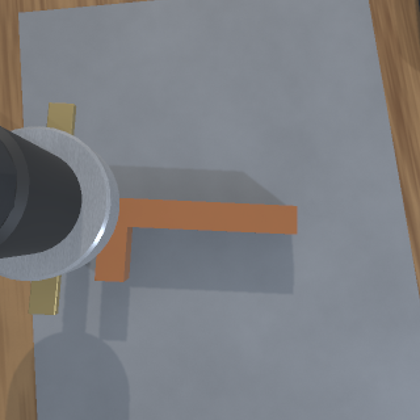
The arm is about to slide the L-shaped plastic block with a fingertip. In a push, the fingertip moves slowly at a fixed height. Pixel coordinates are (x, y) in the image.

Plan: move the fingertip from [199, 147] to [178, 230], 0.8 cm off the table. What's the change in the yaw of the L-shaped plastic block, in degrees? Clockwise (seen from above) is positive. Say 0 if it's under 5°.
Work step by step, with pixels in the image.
In the image, it goes mostly down.
The center of mass is at [180, 223].
The push's line passes through the center of mass.
Pushing down, through the center of mass, slides it with almost no turn.
Answer: 0
